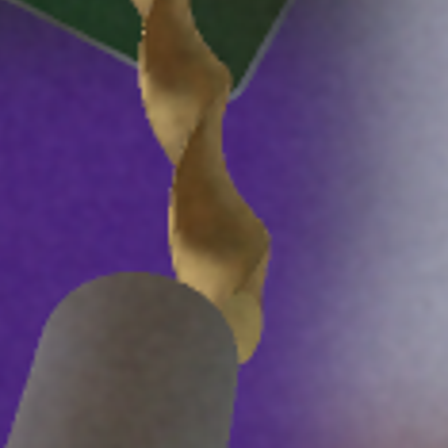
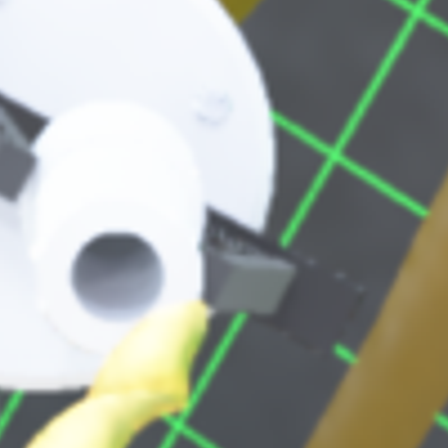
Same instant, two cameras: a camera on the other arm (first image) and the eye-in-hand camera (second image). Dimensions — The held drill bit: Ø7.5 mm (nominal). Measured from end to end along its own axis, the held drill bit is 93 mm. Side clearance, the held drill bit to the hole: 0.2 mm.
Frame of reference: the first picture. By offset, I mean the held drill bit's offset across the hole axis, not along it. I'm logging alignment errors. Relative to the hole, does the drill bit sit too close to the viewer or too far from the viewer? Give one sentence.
It sits too close to the viewer.

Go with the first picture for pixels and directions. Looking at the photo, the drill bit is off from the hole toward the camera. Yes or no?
Yes

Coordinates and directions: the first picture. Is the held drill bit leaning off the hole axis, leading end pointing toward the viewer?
No

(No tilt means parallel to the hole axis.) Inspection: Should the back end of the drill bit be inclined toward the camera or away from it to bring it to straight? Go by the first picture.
The back end should be inclined 14° away from the camera.

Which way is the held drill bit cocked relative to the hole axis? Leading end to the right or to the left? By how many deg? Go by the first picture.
Right, 16°

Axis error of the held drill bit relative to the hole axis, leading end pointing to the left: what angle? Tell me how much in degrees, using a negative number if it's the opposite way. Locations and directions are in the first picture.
-16

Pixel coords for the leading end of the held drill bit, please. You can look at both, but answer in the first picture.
(238, 329)

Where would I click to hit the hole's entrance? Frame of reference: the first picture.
(140, 356)

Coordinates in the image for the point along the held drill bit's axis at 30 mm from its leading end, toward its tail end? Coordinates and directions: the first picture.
(181, 62)

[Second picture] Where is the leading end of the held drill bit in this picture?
(181, 337)

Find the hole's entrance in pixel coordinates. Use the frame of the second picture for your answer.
(117, 276)

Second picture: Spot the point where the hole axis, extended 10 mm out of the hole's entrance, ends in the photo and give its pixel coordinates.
(119, 307)

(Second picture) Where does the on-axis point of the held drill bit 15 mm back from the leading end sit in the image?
(124, 409)

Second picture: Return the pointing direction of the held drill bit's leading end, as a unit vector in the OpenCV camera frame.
[0.34, -0.27, 0.90]

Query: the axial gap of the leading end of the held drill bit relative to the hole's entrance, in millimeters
1 mm

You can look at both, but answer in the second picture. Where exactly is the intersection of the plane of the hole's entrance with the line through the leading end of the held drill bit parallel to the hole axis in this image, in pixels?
(180, 333)

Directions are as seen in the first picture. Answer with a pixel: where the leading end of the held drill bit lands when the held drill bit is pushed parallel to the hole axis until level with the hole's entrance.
(237, 338)

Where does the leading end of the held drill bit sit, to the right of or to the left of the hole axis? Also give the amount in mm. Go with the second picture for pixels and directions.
Right, 5 mm

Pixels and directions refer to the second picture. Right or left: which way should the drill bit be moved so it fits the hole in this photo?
left
